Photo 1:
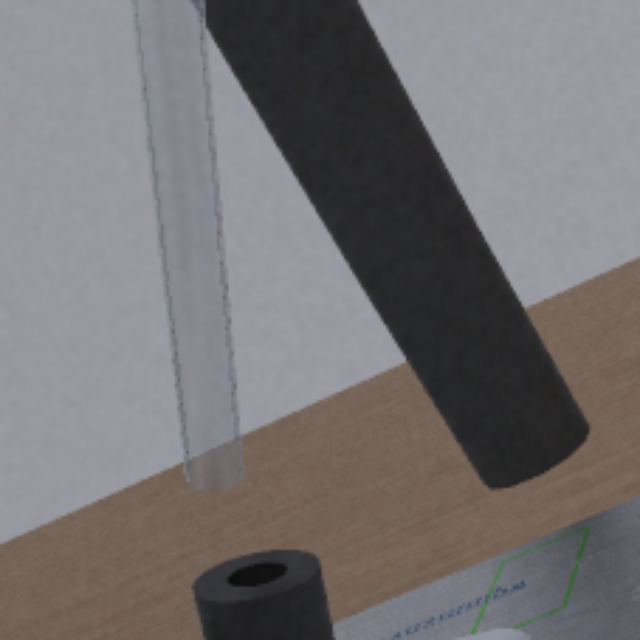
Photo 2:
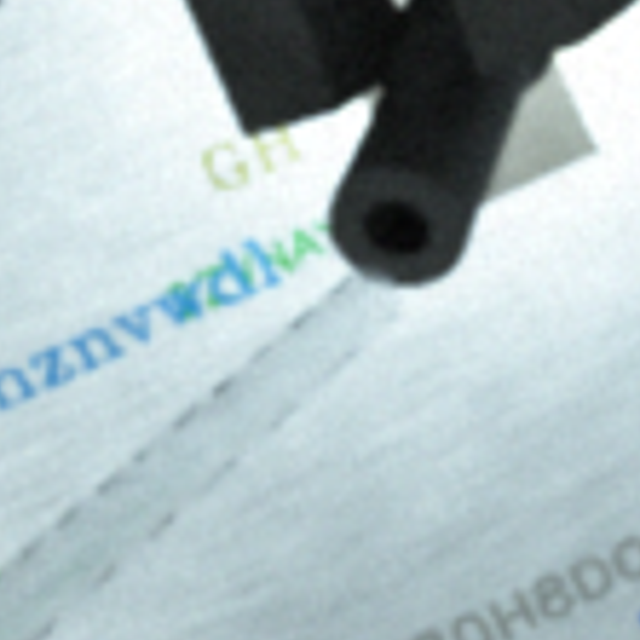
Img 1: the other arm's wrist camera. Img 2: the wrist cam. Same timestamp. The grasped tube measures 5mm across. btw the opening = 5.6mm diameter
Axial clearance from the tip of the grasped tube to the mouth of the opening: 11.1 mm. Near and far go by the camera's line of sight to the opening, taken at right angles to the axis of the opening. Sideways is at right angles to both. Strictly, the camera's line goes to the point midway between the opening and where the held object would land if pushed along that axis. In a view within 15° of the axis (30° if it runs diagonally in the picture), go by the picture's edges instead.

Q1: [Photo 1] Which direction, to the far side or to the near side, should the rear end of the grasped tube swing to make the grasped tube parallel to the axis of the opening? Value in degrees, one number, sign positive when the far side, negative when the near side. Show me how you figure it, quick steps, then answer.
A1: If it were straight, the grasped tube would be seen about 72° from end-on
It's seen about 55° from end-on
Its rear end leans 72 - 55 = 17° to the near side, so its tip points to the far side
=> 17
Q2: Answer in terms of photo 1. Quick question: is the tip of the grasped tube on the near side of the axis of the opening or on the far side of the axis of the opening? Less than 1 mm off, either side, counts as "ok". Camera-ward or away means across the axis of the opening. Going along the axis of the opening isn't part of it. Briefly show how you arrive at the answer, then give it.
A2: Photo 1: tip at (215, 476), opening at (257, 574)
Photo 2: tip at (372, 296), opening at (396, 229)
Let g be the gap along the axis, d the offset away from photo 1's camera, and s the offset to the right in photo 1
s ≈ -1.8 mm
In photo 1 it looks 10.1 mm out along the axis: 0.92 g + 0.39 d = 10.1
In photo 2 it looks 0.3 mm across the axis (right is positive): 0.95 d - 0.3 s = 0.3
Solving: g = 11.1 mm, d = -0.3 mm
=> ok
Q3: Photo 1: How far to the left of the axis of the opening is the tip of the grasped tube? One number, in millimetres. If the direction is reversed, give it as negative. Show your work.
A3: Tip at (215, 476), opening at (257, 574)
Gap along the axis ≈ 11.1 mm
Pushed straight in, it lands at (238, 579)
Its miss has a component of 19.8 px left
Scale that way ≈ 11.21 px/mm
Offset = 19.8 / 11.21 = 1.8 mm
=> 1.8
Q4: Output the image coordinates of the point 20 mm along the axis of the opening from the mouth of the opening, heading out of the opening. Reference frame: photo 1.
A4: (216, 383)
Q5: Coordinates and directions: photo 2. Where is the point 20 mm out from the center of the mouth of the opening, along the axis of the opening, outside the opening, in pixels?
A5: (332, 384)
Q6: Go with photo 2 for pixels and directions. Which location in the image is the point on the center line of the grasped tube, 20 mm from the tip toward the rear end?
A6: (223, 427)
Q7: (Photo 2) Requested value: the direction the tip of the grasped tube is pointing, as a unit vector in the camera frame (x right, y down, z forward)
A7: [0.39, -0.40, 0.83]
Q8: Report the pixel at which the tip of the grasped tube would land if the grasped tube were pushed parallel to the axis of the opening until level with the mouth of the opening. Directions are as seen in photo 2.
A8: (406, 214)
